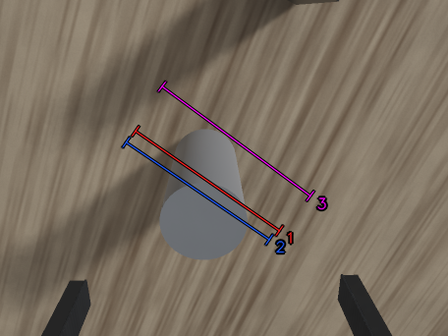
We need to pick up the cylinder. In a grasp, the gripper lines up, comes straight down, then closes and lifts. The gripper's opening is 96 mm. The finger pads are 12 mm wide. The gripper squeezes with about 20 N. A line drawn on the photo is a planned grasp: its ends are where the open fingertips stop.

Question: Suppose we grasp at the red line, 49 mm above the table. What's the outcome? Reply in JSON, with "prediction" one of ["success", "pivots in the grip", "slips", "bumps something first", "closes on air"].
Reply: {"prediction": "success"}
